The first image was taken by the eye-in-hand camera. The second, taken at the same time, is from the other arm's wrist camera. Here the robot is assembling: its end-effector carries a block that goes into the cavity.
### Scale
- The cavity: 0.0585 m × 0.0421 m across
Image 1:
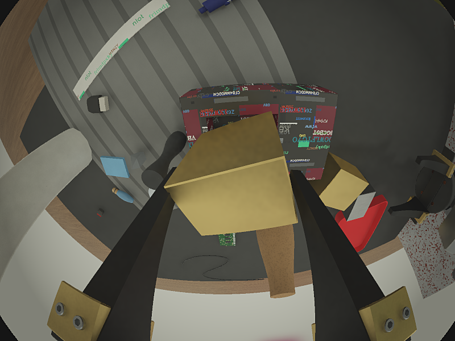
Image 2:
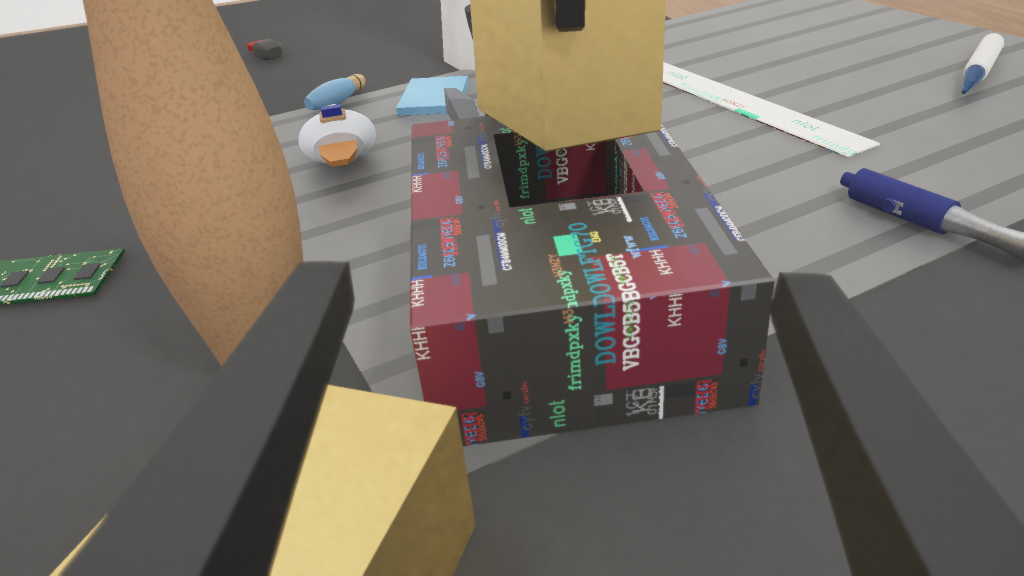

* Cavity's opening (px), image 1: (243, 138)
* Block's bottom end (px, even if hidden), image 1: (243, 144)
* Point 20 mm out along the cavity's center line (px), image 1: (244, 149)
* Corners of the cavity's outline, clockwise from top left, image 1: (205, 117), (278, 113), (275, 157), (212, 160)
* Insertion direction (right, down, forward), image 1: [0.04, -0.60, 0.80]
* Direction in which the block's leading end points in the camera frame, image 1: [0.15, -0.57, 0.81]
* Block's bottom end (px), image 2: (563, 120)
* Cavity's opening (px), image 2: (561, 160)
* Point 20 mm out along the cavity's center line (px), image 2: (559, 104)
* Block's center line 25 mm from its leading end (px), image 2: (562, 42)
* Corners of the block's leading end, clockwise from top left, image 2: (480, 110), (577, 95), (658, 131), (547, 151)
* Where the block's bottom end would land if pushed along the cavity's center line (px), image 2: (565, 159)
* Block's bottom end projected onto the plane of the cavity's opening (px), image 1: (243, 137)

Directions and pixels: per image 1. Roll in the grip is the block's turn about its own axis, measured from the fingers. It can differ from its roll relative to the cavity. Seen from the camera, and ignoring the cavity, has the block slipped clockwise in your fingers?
No

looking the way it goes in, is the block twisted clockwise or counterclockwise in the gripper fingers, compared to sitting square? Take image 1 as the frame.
counterclockwise

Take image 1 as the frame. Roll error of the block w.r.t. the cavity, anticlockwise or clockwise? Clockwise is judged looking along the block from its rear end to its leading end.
Anticlockwise

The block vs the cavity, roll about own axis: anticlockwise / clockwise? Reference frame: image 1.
Anticlockwise

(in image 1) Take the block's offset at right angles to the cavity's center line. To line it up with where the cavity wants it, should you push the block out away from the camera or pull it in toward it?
Push out

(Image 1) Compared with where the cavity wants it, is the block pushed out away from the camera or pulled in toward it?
Pulled in

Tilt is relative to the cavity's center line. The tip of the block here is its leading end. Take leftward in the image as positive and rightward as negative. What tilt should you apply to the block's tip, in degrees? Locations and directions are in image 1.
6.1°

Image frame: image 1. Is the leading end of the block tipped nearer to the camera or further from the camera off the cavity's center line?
Further

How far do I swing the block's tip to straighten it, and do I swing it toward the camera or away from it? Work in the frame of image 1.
2.4°, toward the camera
